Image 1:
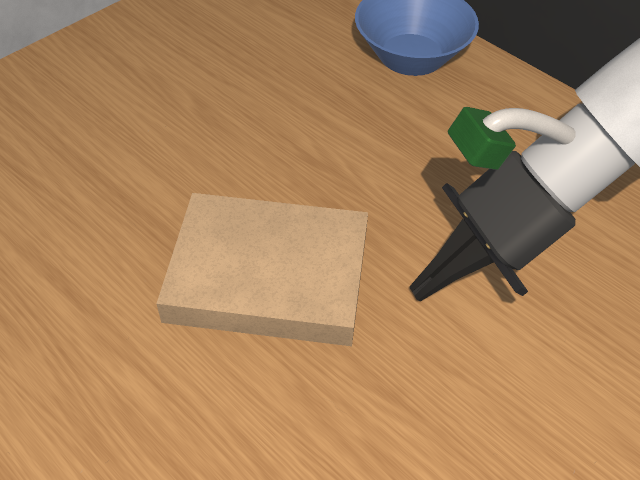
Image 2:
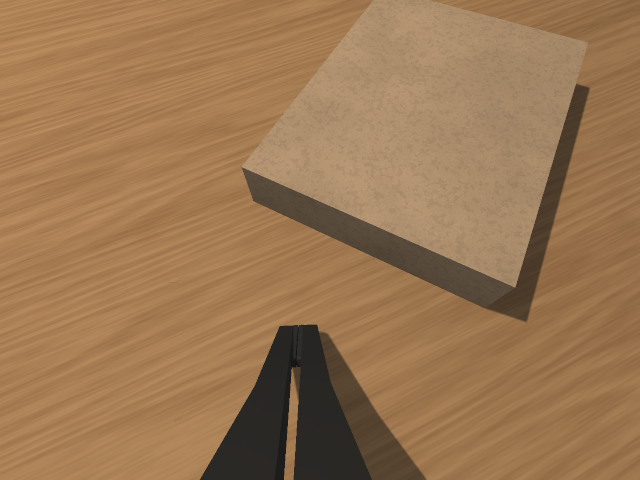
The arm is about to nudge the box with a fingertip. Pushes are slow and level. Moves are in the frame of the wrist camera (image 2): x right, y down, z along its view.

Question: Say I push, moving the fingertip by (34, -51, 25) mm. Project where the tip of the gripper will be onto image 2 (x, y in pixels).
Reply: (374, 207)

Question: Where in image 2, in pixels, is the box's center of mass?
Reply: (424, 119)

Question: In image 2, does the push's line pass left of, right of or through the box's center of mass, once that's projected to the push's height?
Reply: Through it

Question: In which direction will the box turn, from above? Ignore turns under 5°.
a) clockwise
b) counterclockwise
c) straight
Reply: c
